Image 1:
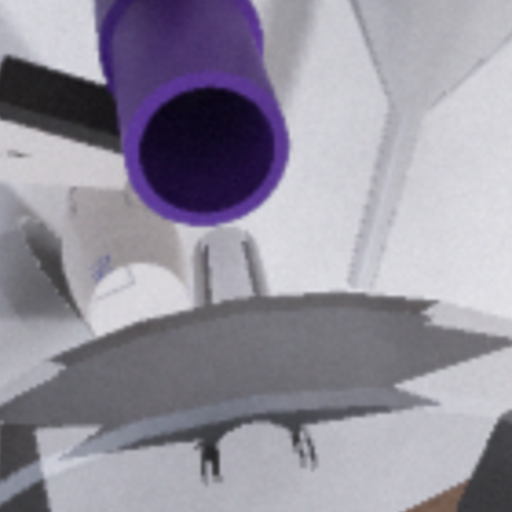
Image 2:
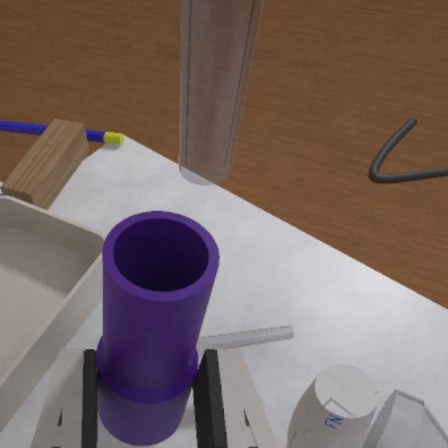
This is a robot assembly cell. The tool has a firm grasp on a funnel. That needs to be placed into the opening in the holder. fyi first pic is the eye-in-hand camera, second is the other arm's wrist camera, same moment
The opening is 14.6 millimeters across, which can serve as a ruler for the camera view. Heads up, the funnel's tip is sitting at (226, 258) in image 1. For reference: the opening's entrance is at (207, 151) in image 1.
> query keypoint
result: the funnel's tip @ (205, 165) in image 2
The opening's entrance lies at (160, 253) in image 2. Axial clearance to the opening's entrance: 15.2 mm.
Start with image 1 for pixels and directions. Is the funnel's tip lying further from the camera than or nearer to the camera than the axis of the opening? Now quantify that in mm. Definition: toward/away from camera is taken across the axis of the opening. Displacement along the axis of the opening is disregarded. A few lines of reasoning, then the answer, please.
Image 1: tip at (226, 258), opening at (207, 151)
Image 2: tip at (205, 165), opening at (160, 253)
Let g be the gap along the axis, d the offset away from image 1's camera, and s the offset to the right in image 1
s ≈ -0.7 mm
In image 1 it looks 10.7 mm out along the axis: 0.41 g + 0.91 d = 10.7
In image 2 it looks 11.9 mm out along the axis: 0.65 g + 0.49 d + 0.58 s = 11.9
Solving: g = 15.2 mm, d = 4.9 mm
=> 4.9 mm further

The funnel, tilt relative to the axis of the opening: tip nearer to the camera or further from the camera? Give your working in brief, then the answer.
Tip at (226, 258)
30 mm back along its center line: (247, 391)
If it were straight, that would be at (267, 426)
The difference has a component of 37.6 px nearer to the camera
At about 10.15 px/mm, that's 37.6 / 10.15 = 3.7 mm
Its back end leans asin(3.7 / 30) = 7° that way, so its tip points further from the camera
=> Further

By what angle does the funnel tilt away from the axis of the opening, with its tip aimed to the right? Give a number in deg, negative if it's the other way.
2
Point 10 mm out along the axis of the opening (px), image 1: (216, 191)
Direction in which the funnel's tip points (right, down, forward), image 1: [-0.01, -0.43, 0.90]
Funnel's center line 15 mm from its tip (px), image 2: (215, 62)
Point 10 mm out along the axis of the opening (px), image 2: (167, 205)
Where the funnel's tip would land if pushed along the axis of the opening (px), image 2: (189, 243)
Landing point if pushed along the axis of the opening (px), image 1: (211, 193)

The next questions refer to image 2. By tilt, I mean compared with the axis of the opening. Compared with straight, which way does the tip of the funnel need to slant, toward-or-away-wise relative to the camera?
Toward the camera

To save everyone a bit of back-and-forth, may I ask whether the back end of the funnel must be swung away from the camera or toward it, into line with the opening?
Away

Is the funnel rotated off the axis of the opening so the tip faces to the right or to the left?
Right

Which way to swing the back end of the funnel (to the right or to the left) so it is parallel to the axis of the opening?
Right
